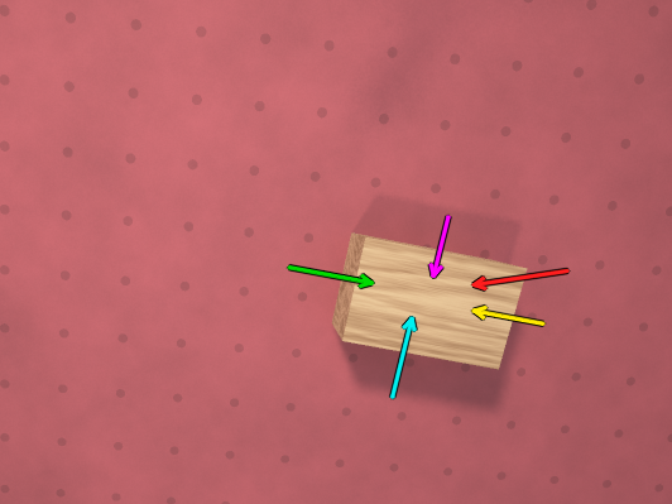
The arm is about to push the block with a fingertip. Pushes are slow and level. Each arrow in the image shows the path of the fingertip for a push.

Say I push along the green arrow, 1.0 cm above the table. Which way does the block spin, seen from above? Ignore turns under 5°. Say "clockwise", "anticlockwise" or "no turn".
no turn

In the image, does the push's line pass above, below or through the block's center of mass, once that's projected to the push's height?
Through it

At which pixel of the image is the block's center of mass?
(421, 297)

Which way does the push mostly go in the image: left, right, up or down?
right

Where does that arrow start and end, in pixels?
From (289, 267) to (371, 282)
